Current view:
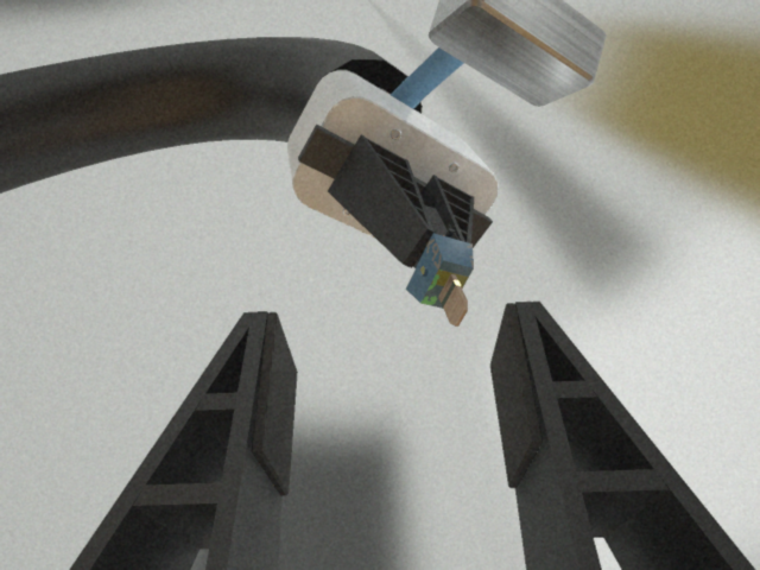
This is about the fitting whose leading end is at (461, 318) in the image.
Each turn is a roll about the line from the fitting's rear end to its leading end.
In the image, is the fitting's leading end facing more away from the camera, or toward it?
toward
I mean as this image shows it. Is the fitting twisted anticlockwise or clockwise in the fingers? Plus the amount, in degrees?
anticlockwise, 10°
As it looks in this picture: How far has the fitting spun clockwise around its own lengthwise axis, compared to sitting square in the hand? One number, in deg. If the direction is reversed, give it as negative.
-10
